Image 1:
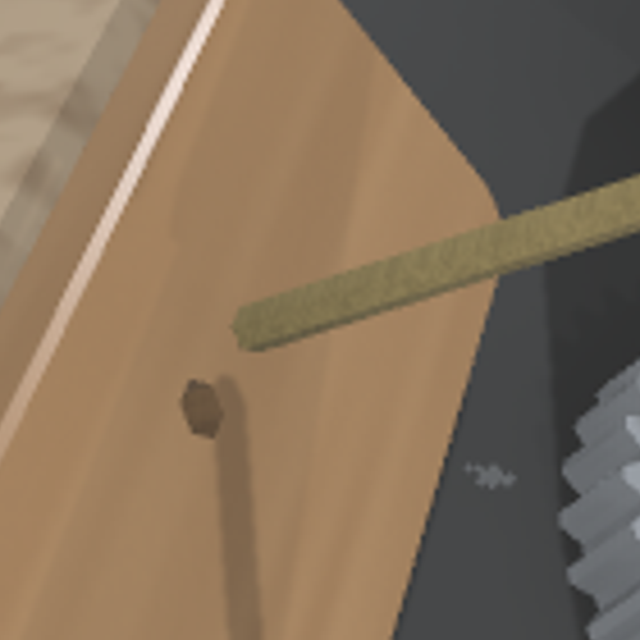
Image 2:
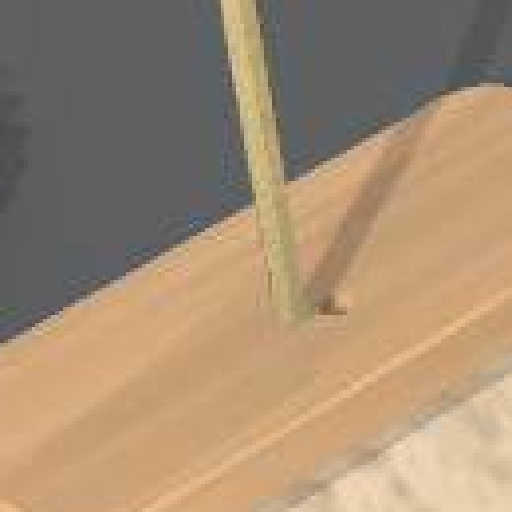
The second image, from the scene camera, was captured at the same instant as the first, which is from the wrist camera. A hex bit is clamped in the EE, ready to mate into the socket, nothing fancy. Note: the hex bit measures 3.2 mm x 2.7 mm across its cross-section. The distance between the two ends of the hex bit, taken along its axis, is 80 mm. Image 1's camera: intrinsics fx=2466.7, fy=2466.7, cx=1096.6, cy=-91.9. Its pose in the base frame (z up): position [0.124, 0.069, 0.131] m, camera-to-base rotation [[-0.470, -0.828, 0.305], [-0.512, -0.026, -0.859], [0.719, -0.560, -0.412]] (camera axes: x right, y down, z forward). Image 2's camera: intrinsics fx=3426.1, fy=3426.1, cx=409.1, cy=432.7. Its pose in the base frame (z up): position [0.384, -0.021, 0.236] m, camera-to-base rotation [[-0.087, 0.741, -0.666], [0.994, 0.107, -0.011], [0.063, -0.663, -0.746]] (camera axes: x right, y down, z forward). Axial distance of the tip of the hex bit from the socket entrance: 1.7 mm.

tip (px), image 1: (246, 330)
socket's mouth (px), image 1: (202, 408)
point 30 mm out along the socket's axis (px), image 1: (629, 263)
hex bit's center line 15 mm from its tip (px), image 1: (447, 265)
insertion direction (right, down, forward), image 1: [-0.91, 0.33, 0.25]
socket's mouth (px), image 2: (337, 304)
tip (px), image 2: (291, 316)
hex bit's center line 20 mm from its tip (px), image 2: (256, 117)
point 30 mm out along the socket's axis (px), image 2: (276, 7)
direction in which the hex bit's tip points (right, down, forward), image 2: [0.13, 0.84, 0.53]
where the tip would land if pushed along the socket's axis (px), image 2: (294, 333)
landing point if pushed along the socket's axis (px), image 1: (223, 338)
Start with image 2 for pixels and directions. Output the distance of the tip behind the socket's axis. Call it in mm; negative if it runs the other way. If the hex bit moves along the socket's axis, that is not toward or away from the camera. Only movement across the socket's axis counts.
-3
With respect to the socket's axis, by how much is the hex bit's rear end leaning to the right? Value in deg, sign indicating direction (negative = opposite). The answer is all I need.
2
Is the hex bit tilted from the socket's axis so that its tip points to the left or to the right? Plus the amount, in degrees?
2° left
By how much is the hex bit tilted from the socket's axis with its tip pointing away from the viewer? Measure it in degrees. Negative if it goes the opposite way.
-1
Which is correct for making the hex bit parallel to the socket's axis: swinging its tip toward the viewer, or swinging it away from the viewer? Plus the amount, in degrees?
1° away
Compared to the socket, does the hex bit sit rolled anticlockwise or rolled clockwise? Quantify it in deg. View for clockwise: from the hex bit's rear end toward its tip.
3° anticlockwise
